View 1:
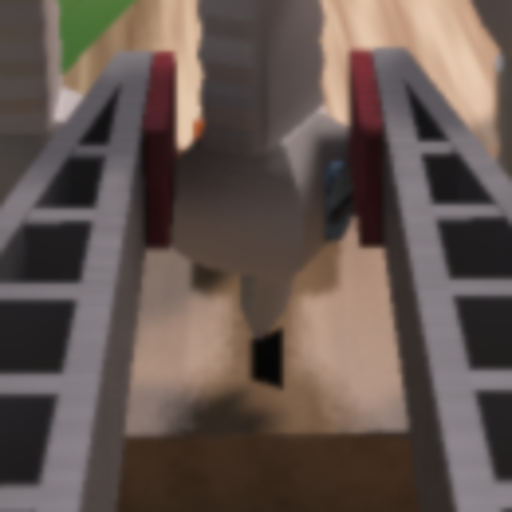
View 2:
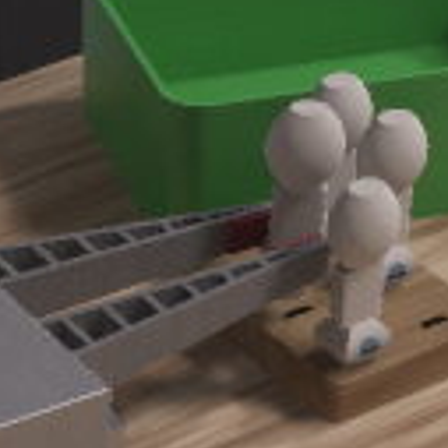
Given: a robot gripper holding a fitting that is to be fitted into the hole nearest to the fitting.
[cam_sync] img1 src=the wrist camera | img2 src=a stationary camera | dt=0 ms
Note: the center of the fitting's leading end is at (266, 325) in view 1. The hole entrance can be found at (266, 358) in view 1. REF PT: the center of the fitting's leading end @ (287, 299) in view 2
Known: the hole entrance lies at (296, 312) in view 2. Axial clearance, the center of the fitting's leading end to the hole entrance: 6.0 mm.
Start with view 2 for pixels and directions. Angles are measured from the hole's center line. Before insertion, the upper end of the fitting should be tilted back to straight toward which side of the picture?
Left
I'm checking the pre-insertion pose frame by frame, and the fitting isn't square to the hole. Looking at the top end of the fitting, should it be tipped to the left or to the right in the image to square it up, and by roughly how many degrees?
To the left, about 2.1°
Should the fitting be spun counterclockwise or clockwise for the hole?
Counterclockwise
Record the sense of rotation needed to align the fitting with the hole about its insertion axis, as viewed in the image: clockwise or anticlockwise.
anticlockwise
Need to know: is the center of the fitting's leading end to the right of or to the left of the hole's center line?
left
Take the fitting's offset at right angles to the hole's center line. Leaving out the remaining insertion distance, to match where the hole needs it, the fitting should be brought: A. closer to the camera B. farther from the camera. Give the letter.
B
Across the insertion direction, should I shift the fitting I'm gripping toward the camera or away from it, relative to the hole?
I should shift it away from the camera.
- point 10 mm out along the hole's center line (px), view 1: (265, 267)
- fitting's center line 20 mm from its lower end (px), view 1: (264, 128)
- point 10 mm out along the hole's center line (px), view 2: (298, 284)
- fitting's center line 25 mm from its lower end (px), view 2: (295, 227)
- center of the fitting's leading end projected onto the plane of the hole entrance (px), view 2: (286, 316)
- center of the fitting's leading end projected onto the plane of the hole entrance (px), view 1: (267, 379)
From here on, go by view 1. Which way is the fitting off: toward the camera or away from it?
Toward the camera, 3.9 mm.
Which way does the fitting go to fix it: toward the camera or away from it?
Away from the camera, 3.9 mm.
